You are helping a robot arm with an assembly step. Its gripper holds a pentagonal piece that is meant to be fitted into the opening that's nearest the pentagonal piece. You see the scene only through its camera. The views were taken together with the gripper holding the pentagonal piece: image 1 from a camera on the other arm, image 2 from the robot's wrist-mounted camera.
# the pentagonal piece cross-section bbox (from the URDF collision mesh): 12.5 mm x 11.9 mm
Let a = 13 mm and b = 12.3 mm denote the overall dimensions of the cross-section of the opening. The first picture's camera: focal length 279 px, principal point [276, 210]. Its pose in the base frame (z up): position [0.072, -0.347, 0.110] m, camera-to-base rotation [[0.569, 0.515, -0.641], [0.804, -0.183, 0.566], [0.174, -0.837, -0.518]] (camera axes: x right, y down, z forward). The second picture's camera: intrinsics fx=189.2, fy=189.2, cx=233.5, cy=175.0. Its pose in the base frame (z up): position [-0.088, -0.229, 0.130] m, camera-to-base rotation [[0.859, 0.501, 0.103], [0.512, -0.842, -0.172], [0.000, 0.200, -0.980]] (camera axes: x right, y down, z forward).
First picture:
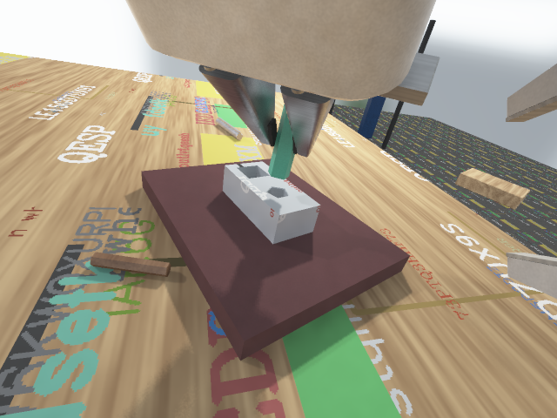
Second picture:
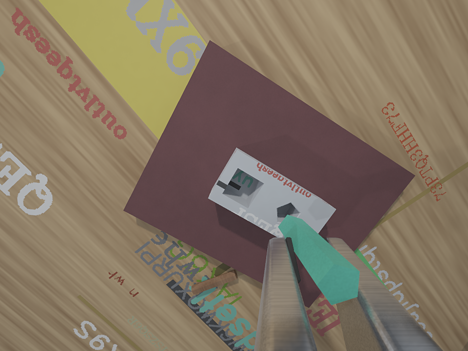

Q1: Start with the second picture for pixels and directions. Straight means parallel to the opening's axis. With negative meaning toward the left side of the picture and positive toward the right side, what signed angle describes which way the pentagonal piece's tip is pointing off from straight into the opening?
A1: -2°
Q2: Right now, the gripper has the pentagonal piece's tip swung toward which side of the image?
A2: Left
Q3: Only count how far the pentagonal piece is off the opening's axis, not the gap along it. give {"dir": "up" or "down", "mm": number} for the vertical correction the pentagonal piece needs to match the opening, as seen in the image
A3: {"dir": "up", "mm": 1.6}
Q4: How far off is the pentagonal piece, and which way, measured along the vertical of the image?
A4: 1.6 mm toward the bottom
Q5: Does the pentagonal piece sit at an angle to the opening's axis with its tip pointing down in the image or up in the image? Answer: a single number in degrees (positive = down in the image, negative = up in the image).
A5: 4
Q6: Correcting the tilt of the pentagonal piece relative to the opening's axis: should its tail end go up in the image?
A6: no
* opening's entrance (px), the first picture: [277, 192]
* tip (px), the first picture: [278, 174]
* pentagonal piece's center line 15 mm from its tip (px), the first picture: [284, 150]
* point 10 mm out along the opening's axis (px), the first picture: [281, 177]
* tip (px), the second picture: [291, 226]
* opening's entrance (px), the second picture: [287, 214]
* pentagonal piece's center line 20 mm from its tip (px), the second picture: [308, 247]
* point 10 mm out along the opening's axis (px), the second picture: [293, 222]
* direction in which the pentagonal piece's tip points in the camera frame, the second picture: [-0.03, -0.12, 0.99]
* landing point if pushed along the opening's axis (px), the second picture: [284, 217]
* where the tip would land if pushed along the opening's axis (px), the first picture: [274, 192]
